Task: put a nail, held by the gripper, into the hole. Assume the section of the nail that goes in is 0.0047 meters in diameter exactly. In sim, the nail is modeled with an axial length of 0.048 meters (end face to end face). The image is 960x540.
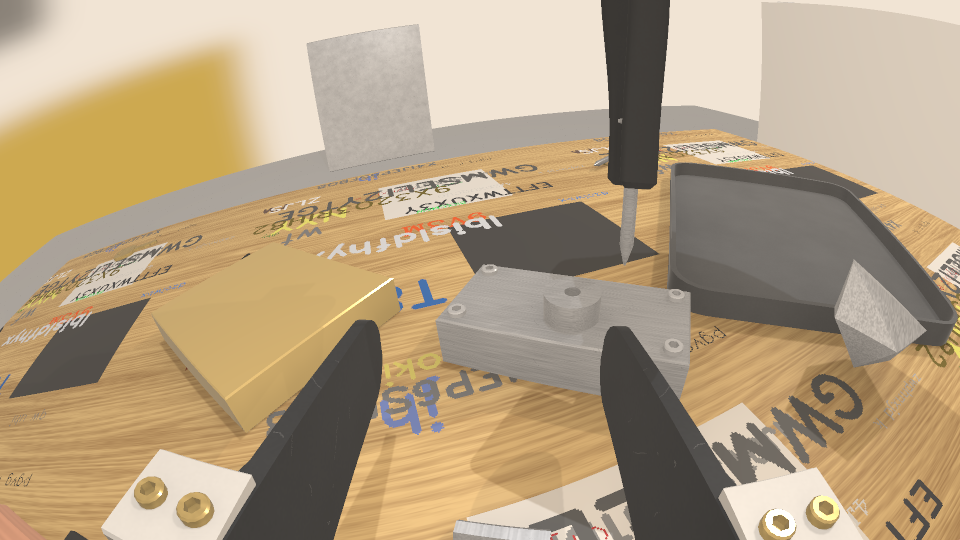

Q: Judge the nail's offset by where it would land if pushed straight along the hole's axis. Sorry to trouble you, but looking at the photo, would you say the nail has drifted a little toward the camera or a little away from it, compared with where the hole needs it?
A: away
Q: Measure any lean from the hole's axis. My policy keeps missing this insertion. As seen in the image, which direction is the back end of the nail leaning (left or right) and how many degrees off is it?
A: Right, 2 degrees
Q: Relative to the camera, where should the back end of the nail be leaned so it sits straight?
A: Toward the camera
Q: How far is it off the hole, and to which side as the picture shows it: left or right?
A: 16.5 mm to the right
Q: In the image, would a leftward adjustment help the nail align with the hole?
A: Yes
